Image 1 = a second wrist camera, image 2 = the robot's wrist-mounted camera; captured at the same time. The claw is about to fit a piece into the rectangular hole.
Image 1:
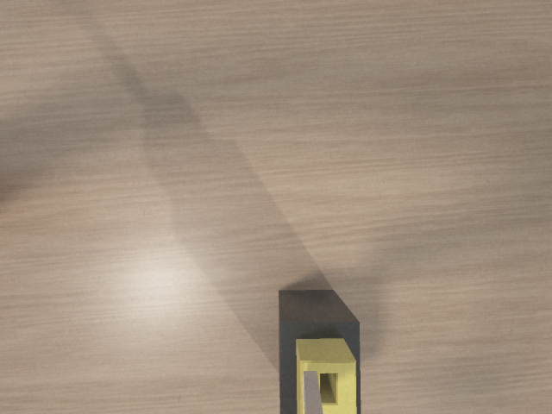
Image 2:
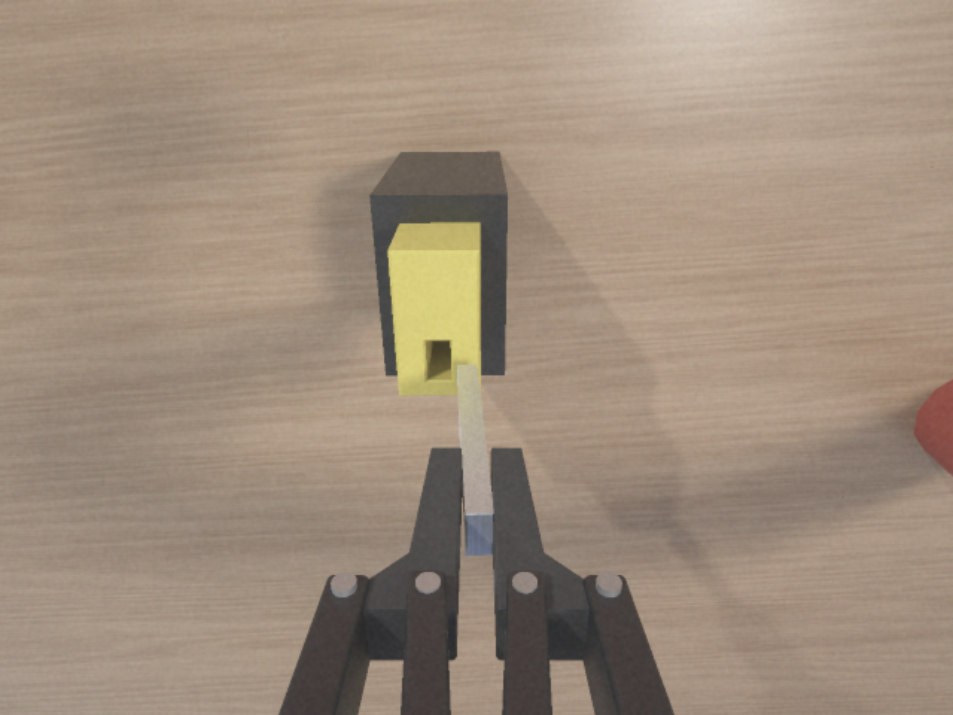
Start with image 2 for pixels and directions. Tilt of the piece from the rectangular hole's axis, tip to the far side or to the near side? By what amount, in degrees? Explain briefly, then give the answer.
If it were straight, the piece would be seen about 30° from end-on
It's seen about 31° from end-on
Its back end leans 31 - 30 = 1° to the far side, so its tip points to the near side
Answer: 1 deg to the near side
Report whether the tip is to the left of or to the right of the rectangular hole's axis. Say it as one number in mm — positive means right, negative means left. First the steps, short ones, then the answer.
Tip at (467, 381), rectangular hole at (438, 361)
Gap along the axis ≈ 4.9 mm
Pushed straight in, it lands at (467, 374)
Its miss has a component of 29.8 px right
Scale that way ≈ 3.1 px/mm
Offset = 29.8 / 3.1 = 9.6 mm
Answer: 9.6
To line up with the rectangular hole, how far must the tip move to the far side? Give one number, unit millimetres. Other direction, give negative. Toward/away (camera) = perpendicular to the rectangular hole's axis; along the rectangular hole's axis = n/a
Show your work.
Image 2: tip at (467, 381), rectangular hole at (438, 361)
Image 1: tip at (310, 384), rectangular hole at (328, 388)
Let g be the gap along the axis, d the offset away from image 2's camera, and s the offset to the right in image 2
s ≈ 9.6 mm
In image 2 it looks 5.1 mm out along the axis: 0.47 g + 0.88 d - 0.05 s = 5.1
In image 1 it looks -4.1 mm out along the axis: 0.45 g - 0.82 d - 0.34 s = -4.1
Solving: g = 4.9 mm, d = 3.7 mm
Answer: -3.7
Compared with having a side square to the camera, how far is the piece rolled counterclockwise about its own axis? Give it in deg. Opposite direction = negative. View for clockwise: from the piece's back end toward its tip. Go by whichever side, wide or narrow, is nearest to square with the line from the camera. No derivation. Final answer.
-4
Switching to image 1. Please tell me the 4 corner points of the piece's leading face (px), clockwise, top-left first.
(303, 370), (316, 370), (317, 398), (303, 397)
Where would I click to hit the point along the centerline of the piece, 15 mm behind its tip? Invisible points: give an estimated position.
(311, 400)
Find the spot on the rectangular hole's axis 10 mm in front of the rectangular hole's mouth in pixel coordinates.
(331, 399)
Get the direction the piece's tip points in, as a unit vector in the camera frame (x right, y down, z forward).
[0.05, 0.05, 1.00]
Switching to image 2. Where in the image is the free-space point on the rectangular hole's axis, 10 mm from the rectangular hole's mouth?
(436, 377)
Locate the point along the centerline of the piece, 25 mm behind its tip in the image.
(470, 427)
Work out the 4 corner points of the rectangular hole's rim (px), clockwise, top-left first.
(425, 341), (450, 341), (451, 381), (427, 381)
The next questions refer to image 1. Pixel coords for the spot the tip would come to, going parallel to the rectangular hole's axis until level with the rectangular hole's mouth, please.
(309, 379)
